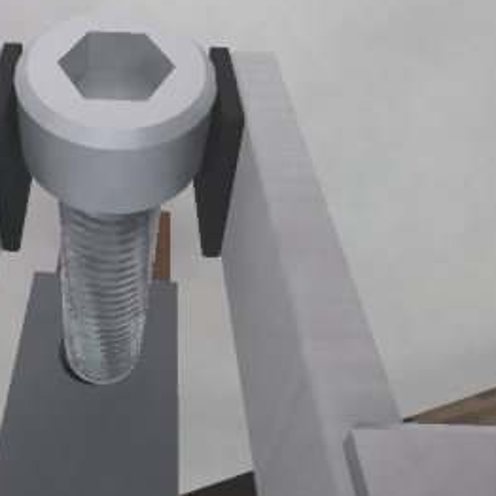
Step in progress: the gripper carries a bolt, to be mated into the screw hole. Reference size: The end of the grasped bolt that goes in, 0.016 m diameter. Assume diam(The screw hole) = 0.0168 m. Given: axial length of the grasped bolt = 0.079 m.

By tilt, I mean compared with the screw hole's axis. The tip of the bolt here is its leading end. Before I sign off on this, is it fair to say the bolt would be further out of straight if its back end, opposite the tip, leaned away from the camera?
No
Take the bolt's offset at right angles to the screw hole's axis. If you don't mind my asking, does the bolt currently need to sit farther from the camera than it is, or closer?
farther
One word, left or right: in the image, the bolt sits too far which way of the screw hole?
right
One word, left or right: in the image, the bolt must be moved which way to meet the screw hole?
left
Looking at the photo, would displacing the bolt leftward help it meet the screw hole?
Yes
